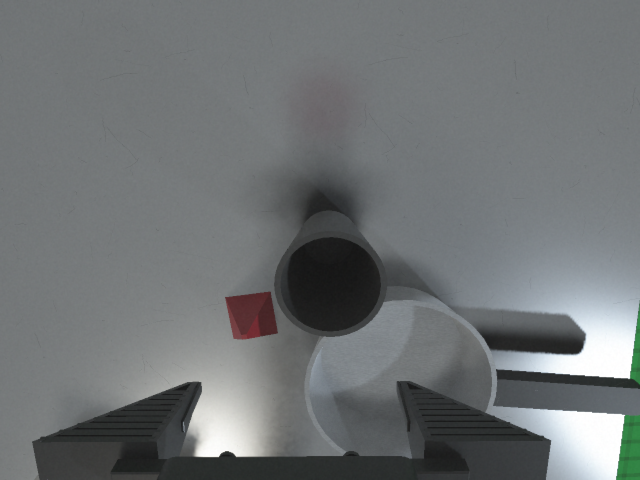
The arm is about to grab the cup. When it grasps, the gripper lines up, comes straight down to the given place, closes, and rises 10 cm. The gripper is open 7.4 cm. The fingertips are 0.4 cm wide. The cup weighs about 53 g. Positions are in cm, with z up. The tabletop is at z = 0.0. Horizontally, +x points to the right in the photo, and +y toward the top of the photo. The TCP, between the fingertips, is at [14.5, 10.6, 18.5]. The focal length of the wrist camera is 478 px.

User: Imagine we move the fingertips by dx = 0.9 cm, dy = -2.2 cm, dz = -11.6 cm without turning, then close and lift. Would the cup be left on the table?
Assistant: Yes
